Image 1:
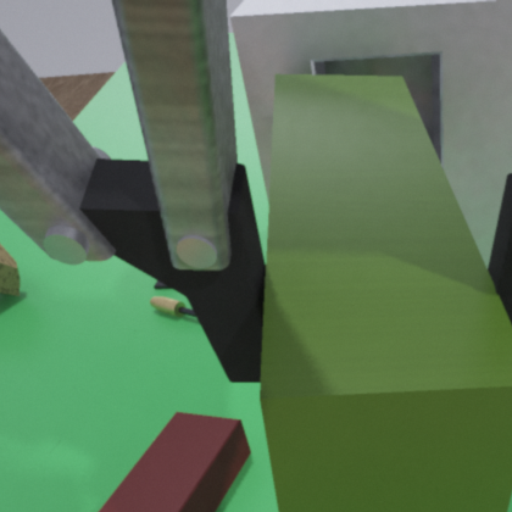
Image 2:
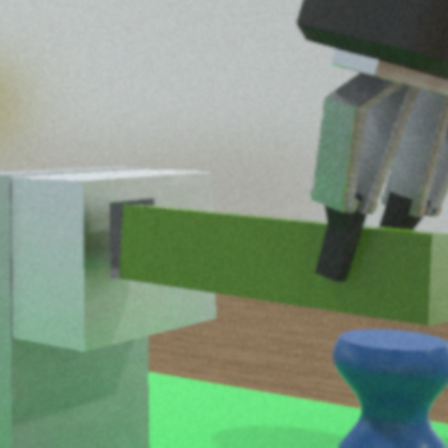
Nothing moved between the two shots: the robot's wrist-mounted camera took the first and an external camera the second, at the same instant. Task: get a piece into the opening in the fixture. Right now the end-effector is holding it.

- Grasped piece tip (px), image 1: (341, 142)
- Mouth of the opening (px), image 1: (381, 128)
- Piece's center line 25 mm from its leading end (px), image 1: (348, 180)
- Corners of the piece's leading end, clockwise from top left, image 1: (275, 73), (402, 76), (398, 201), (287, 202)
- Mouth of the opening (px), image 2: (133, 237)
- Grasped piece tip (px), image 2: (140, 241)
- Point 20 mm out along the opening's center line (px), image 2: (170, 241)
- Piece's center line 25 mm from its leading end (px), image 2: (191, 247)
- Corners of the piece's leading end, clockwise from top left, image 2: (123, 204), (160, 206), (155, 276), (118, 278)
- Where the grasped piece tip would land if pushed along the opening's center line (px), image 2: (118, 239)
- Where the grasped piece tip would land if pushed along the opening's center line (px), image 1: (343, 129)

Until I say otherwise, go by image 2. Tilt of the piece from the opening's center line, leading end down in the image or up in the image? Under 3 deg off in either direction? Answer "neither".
neither

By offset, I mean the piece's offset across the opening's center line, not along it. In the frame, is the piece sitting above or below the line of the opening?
Below

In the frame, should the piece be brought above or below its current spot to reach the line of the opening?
Above

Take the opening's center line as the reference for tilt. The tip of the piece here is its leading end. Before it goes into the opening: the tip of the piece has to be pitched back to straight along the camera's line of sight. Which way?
Away from the lens

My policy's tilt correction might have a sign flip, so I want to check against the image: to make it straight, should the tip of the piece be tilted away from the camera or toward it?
The tip should be tilted away from the camera.

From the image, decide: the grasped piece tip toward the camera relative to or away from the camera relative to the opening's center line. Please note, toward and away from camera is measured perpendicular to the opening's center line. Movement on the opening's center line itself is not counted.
Toward

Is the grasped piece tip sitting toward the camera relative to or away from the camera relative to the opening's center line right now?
Toward

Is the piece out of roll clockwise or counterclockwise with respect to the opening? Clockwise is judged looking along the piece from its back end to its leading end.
Clockwise

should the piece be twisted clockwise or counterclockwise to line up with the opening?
counterclockwise

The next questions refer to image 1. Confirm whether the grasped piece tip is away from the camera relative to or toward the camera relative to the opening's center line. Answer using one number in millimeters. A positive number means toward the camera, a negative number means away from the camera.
-1.2
